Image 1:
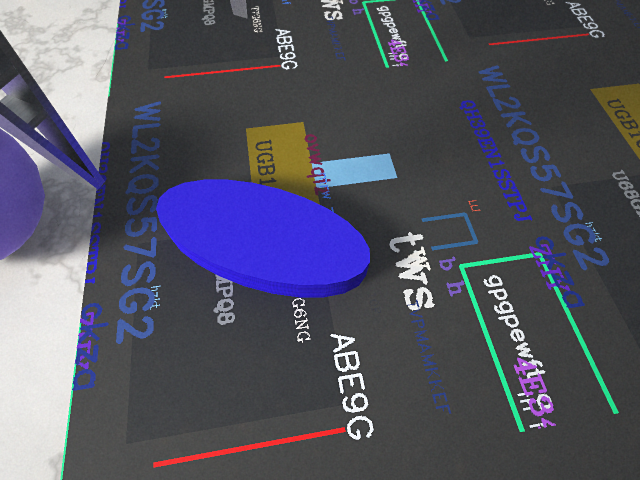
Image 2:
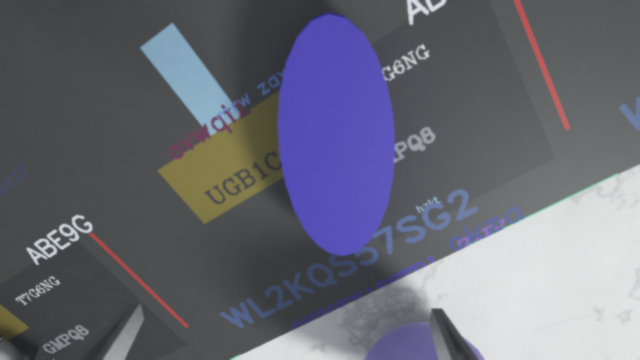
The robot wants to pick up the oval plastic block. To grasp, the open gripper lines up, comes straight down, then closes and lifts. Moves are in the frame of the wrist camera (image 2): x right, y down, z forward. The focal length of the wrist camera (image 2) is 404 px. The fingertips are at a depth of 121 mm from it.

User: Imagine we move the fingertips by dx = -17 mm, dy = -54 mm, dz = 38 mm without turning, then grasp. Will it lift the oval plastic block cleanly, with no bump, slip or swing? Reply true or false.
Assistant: false

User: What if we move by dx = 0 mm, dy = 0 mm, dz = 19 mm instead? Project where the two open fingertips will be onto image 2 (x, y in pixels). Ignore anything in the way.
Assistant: (166, 293) and (415, 297)
